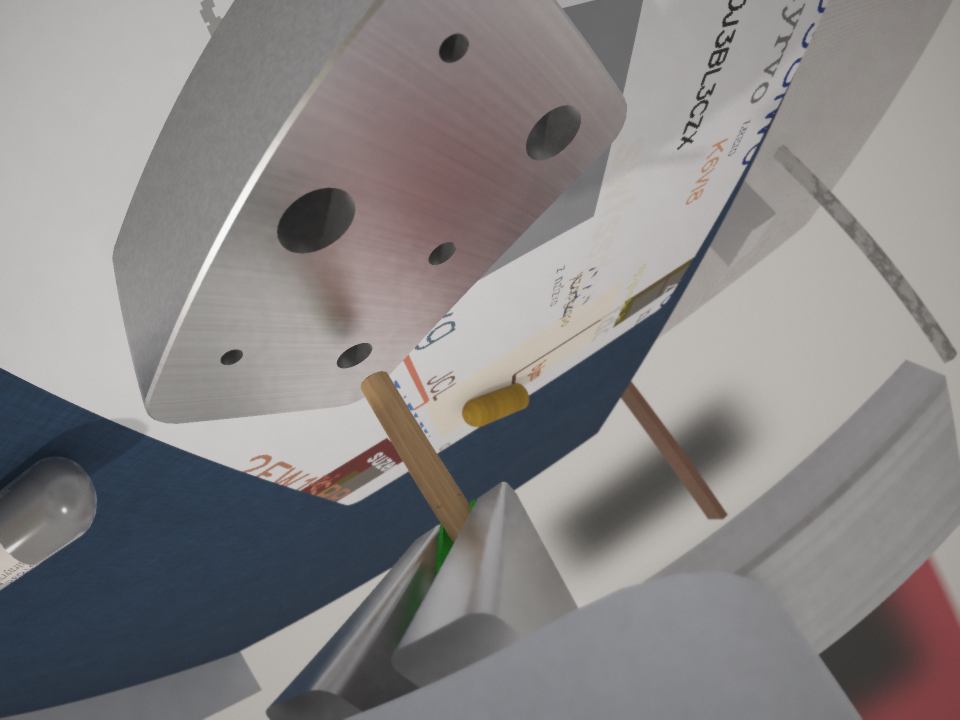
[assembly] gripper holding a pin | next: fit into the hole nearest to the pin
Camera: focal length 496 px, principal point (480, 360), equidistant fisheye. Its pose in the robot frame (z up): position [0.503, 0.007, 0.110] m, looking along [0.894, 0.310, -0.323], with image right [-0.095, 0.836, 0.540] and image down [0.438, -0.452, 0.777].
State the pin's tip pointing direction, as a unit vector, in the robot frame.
[0.00, 0.00, -1.00]

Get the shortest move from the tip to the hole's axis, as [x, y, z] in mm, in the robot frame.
[0.1, -0.9, 0.0]

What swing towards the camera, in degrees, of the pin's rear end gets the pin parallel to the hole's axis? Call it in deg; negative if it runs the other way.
0.0

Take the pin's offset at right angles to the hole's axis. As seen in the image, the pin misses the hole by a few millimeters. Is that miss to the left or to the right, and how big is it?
To the right, 0.9 mm

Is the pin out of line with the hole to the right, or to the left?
right

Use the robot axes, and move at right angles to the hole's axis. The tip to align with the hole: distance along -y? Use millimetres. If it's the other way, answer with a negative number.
0.9

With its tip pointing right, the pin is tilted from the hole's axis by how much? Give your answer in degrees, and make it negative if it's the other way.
0.0

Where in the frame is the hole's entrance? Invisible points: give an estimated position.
(354, 355)

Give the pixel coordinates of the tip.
(373, 379)

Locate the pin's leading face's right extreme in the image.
(386, 372)

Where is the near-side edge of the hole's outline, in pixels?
(350, 347)

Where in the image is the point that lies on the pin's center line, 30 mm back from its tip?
(451, 507)

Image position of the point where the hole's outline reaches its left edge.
(337, 365)

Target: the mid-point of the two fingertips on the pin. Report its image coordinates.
(464, 518)

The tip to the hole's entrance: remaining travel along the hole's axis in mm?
6.9 mm

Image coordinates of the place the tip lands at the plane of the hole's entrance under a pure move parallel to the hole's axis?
(358, 353)

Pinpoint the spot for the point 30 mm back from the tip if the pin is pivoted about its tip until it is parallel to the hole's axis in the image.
(451, 507)
